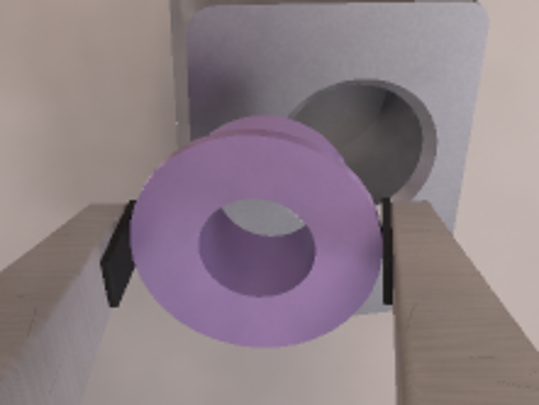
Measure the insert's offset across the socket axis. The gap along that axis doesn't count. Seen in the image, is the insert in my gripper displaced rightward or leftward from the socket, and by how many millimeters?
Leftward, 14.8 mm
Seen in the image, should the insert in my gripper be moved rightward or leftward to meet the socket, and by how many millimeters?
Rightward, 14.8 mm
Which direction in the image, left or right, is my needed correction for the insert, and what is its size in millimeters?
Right, 14.8 mm
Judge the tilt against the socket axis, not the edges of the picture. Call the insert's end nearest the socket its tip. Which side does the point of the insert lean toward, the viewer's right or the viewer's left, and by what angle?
The viewer's right, 13°
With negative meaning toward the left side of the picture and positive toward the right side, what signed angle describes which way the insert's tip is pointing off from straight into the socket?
+13°
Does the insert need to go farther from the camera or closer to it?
Farther from the camera, by 7.9 mm.
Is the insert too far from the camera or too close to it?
Too close to the camera, by 7.9 mm.
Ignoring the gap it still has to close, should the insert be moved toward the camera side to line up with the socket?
No
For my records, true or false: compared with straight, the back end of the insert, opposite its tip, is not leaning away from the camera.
True
